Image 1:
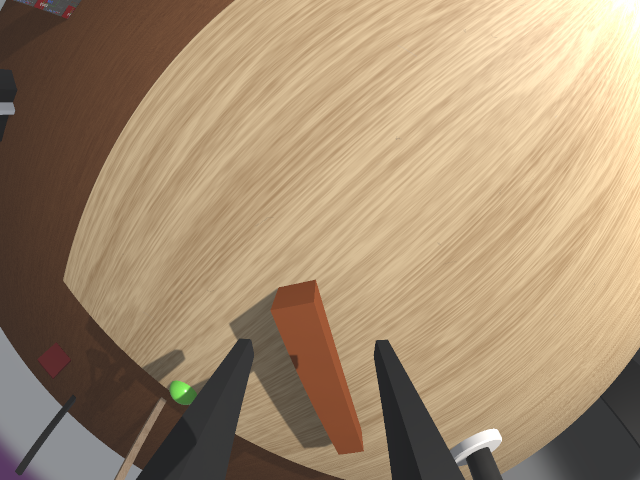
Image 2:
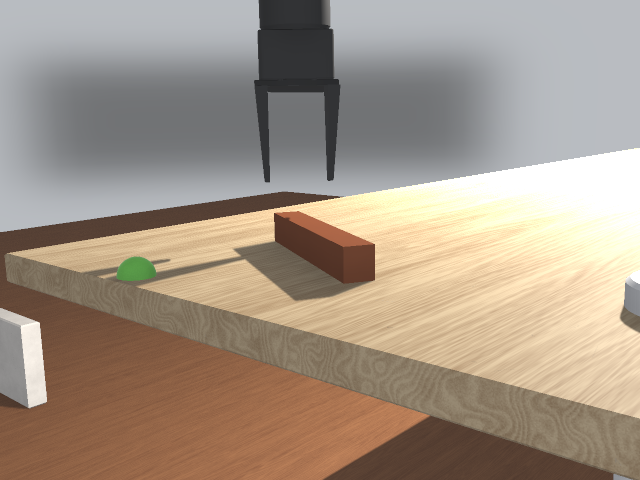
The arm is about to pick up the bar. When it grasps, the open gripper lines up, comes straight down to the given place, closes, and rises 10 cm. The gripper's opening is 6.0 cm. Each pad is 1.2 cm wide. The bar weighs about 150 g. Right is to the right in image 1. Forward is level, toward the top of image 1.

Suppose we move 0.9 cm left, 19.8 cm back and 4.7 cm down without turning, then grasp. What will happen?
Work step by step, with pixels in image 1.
Open fingertips: (283, 443) and (337, 445)
Their height above the table: 1.5 cm
Way in: a finger hits the bar at (341, 453).
Answer: A finger hits the bar on the way in.
